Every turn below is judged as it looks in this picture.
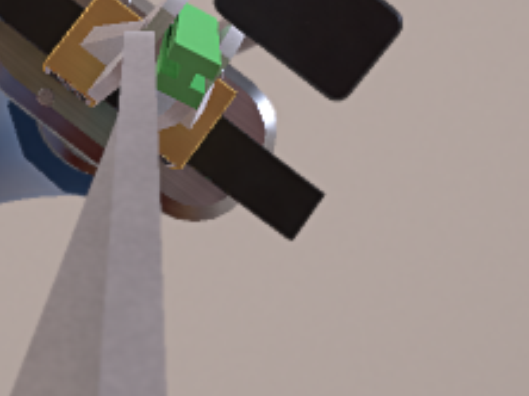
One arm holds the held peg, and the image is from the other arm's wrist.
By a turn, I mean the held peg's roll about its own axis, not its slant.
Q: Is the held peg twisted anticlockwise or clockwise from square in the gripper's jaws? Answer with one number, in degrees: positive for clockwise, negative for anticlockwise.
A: -10
